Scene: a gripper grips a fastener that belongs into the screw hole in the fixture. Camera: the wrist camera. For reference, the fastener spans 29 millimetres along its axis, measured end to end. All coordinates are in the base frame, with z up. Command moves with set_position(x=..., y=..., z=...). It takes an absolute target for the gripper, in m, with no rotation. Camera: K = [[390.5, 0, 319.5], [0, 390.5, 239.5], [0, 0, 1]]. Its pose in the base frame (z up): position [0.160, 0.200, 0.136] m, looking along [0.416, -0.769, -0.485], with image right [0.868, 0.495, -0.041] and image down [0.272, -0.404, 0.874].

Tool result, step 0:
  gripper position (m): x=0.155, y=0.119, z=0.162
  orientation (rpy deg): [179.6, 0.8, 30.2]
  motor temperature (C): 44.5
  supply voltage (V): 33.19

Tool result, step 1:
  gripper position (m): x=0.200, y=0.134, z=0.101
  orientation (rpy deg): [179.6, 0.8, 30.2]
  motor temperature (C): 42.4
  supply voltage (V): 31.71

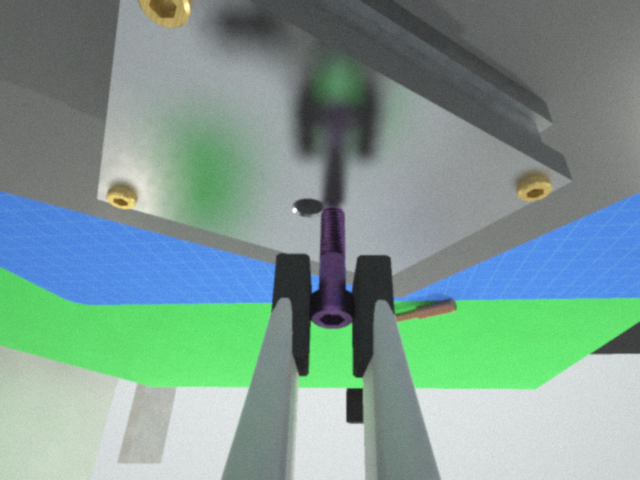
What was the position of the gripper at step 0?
x=0.155, y=0.119, z=0.162
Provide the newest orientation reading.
[179.6, 0.8, 30.2]
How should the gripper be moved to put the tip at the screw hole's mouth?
set_position(x=0.195, y=0.131, z=0.099)
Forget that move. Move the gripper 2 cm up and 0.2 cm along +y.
set_position(x=0.200, y=0.136, z=0.121)
